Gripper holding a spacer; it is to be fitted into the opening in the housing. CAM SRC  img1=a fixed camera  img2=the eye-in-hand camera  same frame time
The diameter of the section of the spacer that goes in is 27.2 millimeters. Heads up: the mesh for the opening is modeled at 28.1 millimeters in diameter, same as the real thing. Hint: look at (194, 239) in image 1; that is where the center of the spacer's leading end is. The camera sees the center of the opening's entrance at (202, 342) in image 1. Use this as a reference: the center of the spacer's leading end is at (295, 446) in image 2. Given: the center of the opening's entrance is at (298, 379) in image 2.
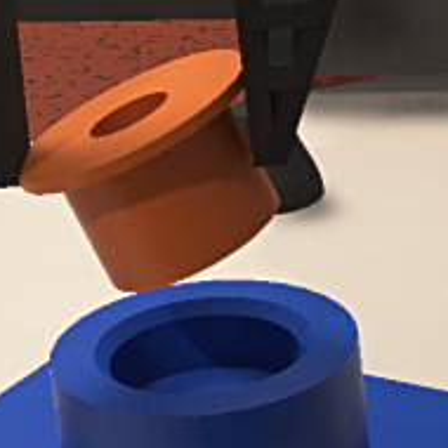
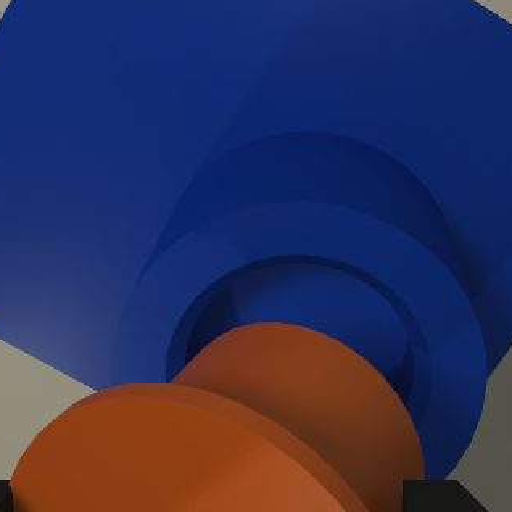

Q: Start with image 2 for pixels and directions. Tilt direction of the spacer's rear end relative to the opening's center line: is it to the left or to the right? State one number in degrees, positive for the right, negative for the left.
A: -20

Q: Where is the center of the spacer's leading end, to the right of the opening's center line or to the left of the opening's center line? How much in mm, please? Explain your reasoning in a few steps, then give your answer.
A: Leading end at (295, 446), opening at (298, 379)
Gap along the axis ≈ 15.2 mm
Pushed straight in, it lands at (301, 362)
Its miss has a component of 1.6 px to the right
Scale that way ≈ 8.35 px/mm
Offset = 1.6 / 8.35 = 0.2 mm
Answer: right, 0.2 mm

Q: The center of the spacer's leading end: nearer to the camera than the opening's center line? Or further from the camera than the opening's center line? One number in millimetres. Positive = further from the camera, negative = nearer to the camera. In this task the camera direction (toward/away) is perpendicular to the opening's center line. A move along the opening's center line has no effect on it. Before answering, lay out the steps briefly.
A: Image 2: leading end at (295, 446), opening at (298, 379)
Image 1: leading end at (194, 239), opening at (202, 342)
Let g be the gap along the axis, d the offset away from image 2's camera, and s the offset to the right in image 2
s ≈ 0.2 mm
In image 2 it looks 6.4 mm out along the axis: 0.54 g + 0.84 d = 6.4
In image 1 it looks 14.7 mm out along the axis: 0.91 g - 0.42 d - 0.07 s = 14.7
Solving: g = 15.2 mm, d = -2.1 mm
Answer: -2.1

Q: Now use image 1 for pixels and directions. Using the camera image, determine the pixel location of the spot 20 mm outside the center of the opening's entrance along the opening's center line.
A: (187, 214)

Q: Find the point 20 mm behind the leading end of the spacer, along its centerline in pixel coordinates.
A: (132, 121)

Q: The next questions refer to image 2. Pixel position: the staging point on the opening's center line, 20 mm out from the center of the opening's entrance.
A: (289, 498)

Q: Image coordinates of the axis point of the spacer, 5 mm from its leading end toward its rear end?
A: (274, 478)

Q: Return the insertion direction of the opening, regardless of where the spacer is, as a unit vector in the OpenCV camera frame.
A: [0.00, -0.20, 0.98]

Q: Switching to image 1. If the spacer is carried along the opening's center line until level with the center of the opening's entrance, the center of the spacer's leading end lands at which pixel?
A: (205, 336)
